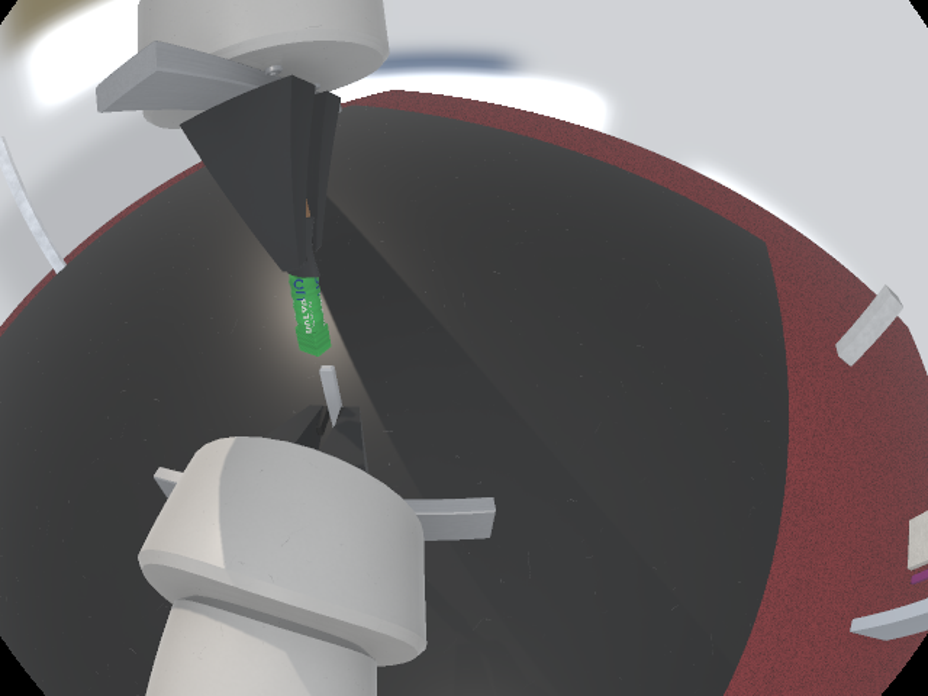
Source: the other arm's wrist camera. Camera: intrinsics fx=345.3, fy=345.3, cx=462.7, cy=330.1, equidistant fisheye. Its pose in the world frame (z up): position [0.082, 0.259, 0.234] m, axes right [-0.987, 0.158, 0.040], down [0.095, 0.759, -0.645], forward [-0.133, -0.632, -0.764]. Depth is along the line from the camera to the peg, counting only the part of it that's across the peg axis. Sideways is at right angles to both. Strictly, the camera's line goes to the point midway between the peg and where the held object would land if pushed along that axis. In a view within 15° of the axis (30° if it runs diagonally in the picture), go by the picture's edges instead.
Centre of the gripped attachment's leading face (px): (315, 348)
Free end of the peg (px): (326, 366)
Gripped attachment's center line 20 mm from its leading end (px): (307, 301)
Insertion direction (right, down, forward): [-0.05, 0.86, 0.50]
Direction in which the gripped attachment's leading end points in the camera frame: [-0.05, 0.86, 0.50]
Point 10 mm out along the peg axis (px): (322, 346)
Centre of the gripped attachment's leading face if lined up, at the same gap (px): (322, 344)
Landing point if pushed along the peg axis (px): (320, 371)

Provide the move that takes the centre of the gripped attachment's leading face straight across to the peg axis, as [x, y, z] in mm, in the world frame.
[-2.1, -2.7, -1.1]

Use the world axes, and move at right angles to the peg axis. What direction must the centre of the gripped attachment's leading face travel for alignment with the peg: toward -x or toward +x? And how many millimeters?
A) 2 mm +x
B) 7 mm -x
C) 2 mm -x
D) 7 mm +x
C

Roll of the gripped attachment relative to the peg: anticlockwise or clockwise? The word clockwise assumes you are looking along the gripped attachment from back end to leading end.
Clockwise

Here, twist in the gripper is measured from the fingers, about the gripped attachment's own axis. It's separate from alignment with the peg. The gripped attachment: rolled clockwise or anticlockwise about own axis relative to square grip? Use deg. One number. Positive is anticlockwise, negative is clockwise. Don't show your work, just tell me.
-25

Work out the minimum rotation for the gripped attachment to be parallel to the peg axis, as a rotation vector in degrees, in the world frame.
[0, 0, 0]

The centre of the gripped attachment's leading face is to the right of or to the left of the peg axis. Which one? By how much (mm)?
Left, 3 mm

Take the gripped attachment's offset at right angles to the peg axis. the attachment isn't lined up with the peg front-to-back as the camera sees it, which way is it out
forward, toward the camera

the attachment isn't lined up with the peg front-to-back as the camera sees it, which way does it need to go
back, away from the camera

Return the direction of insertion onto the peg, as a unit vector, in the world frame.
[0.07, 0.33, -0.94]
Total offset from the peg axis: 4 mm
